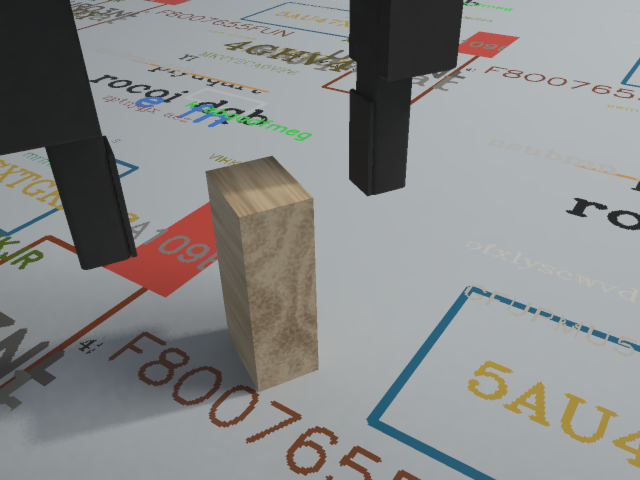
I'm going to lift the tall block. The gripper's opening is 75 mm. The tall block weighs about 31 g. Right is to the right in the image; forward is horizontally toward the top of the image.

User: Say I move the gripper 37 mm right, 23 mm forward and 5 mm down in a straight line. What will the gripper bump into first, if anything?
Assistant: The tall block
